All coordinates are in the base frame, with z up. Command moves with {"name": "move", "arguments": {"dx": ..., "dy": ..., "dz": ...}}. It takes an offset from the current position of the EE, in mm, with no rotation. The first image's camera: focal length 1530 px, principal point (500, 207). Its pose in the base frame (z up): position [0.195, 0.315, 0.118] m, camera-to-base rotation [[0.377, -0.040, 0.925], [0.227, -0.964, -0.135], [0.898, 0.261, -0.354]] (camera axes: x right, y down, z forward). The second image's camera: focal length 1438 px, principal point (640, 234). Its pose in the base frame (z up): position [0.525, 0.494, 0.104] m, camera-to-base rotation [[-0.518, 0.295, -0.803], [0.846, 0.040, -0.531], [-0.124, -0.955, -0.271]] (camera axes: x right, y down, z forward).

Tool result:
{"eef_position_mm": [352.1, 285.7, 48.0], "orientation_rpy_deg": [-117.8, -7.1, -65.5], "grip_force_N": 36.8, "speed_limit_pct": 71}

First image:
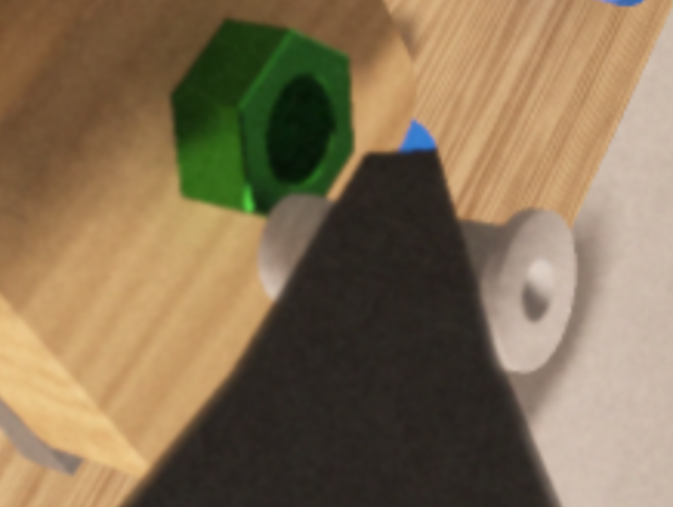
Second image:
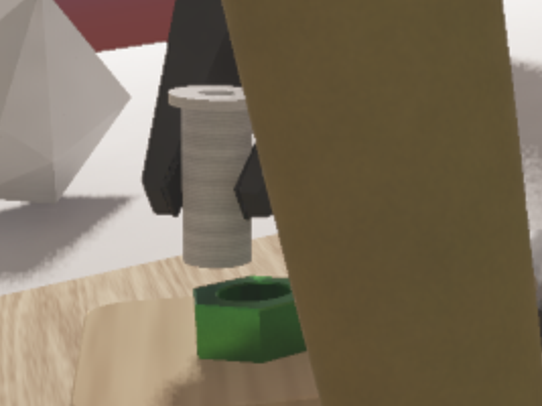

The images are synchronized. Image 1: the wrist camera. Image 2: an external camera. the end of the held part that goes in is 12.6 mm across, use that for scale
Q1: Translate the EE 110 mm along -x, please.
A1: {"name": "move", "arguments": {"dx": -110.0, "dy": 0.0, "dz": 0.0}}
